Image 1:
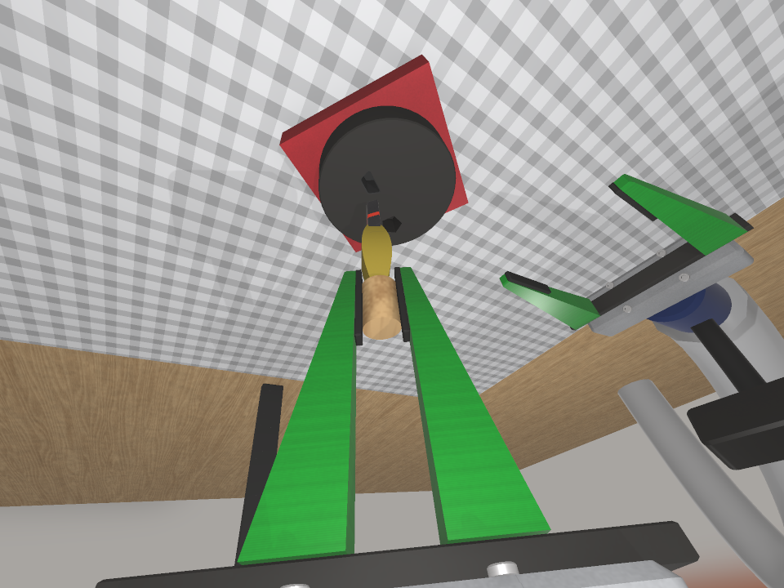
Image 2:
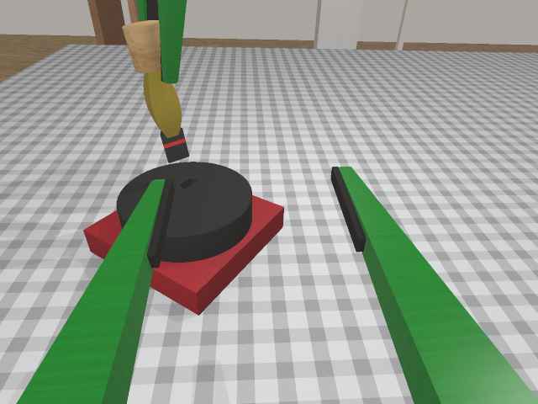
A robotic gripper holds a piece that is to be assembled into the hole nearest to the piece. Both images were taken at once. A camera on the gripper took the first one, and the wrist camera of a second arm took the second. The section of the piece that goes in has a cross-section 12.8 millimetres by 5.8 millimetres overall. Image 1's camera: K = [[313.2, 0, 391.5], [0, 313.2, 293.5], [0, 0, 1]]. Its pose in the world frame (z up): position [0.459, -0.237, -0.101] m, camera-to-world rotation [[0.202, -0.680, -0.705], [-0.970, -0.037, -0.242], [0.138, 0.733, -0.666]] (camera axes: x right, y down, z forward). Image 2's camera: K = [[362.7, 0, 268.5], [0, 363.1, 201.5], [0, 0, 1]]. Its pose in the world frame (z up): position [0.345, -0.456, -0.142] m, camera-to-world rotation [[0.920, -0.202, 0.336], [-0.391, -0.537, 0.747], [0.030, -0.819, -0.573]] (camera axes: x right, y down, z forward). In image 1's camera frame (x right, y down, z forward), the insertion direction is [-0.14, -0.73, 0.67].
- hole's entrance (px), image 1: (369, 184)
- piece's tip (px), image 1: (371, 209)
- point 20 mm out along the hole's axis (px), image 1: (373, 204)
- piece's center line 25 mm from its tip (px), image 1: (374, 243)
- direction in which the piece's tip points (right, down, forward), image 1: [-0.09, -0.81, 0.58]
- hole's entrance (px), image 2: (188, 182)
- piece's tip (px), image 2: (177, 158)
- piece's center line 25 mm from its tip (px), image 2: (166, 117)
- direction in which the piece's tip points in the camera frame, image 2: [0.09, 0.80, 0.59]
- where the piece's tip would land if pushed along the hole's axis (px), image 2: (181, 183)
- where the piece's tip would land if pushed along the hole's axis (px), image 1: (368, 191)
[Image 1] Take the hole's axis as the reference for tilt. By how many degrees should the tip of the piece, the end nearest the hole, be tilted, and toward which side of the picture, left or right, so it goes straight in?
3° to the left
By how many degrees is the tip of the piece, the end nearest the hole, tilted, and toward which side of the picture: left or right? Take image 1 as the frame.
3° to the right
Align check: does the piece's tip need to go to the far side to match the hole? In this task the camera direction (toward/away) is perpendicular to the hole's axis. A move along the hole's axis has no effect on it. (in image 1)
no
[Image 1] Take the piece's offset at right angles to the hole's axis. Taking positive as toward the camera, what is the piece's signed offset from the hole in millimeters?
-4.2 mm
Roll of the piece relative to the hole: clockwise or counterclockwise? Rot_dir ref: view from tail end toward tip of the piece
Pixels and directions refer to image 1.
clockwise
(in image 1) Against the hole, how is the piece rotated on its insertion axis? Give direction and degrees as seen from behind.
Clockwise 28°
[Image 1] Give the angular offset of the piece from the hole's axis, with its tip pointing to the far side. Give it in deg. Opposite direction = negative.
-6
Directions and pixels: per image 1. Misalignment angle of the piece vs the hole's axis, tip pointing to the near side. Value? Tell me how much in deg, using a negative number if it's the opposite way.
+6
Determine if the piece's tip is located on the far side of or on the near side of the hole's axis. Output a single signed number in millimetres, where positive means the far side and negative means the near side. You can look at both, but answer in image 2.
-0.8
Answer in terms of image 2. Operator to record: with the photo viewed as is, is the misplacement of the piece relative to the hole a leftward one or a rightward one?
Leftward
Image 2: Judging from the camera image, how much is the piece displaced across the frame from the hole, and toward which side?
4.3 mm toward the left
